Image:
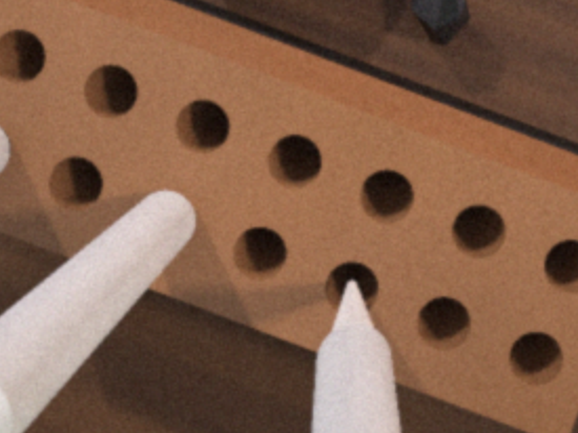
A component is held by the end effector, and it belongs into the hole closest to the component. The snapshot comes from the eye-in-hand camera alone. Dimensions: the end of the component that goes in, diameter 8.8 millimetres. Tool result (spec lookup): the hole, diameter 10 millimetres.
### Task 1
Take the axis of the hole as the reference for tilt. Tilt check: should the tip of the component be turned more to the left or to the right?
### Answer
right

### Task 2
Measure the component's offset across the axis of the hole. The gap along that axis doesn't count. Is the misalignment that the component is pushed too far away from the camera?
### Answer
No

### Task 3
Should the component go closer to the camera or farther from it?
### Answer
Farther

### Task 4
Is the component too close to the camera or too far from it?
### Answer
Too close
